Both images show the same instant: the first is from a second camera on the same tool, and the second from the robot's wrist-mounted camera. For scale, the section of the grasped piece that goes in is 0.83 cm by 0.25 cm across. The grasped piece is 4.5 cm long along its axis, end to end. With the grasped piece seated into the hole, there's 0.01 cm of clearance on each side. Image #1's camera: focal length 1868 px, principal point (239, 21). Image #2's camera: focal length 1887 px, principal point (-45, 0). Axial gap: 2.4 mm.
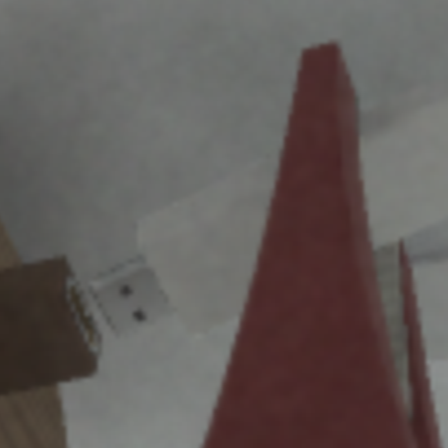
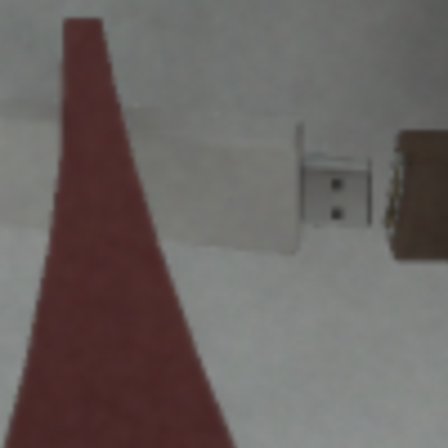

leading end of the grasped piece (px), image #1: (103, 310)
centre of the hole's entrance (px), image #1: (82, 315)
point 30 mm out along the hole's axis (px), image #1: (352, 256)
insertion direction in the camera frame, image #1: [-0.96, 0.23, 0.17]
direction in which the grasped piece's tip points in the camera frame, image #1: [-0.90, 0.44, 0.00]
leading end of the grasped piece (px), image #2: (371, 195)
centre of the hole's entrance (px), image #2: (394, 195)
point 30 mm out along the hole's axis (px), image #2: (99, 187)
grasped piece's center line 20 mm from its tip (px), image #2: (176, 177)
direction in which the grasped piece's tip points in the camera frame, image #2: [0.96, 0.07, -0.28]
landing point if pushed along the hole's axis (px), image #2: (394, 196)
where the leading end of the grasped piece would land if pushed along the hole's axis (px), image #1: (82, 315)
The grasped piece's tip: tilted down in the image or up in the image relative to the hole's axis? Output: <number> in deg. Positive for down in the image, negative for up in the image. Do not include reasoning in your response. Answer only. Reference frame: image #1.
+13
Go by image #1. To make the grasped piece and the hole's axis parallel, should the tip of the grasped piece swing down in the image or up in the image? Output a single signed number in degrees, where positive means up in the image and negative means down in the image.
+13
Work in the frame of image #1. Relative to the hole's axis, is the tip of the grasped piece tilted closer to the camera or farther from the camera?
closer
